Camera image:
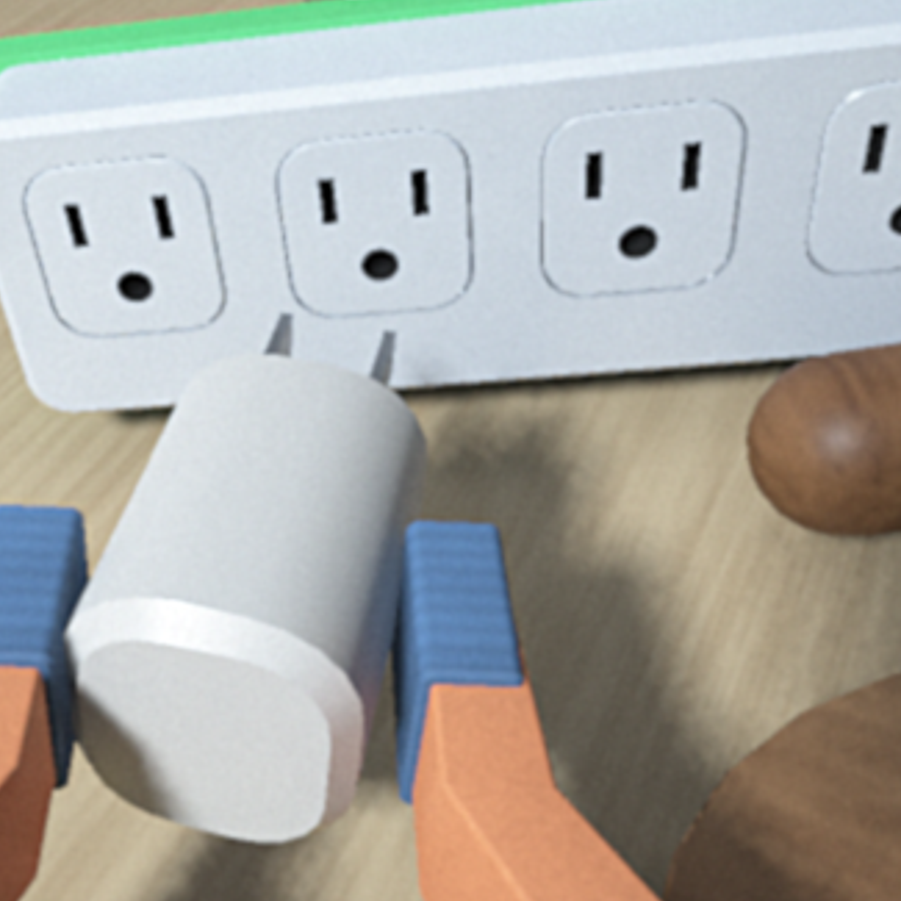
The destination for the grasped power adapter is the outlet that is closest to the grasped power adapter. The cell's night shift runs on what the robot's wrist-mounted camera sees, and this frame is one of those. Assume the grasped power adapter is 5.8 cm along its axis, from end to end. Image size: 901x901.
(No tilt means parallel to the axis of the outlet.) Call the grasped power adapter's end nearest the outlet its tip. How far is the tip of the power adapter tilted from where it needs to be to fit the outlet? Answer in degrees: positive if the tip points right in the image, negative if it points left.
+11.6°
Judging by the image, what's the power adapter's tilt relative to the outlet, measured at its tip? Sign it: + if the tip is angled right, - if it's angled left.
11.6°
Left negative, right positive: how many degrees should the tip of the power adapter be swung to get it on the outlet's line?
-11.6°
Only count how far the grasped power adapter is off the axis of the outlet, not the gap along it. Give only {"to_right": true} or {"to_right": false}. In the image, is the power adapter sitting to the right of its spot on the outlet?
{"to_right": false}
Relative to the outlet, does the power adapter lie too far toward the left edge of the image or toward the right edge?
It lies too far toward the left edge.
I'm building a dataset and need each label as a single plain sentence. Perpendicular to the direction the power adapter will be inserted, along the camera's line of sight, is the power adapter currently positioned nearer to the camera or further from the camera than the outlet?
It is positioned further from the camera.
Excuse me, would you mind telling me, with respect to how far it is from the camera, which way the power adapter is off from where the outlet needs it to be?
Too far from the camera
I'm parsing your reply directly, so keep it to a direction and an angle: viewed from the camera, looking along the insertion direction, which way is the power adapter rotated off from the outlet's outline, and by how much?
clockwise 9.4°
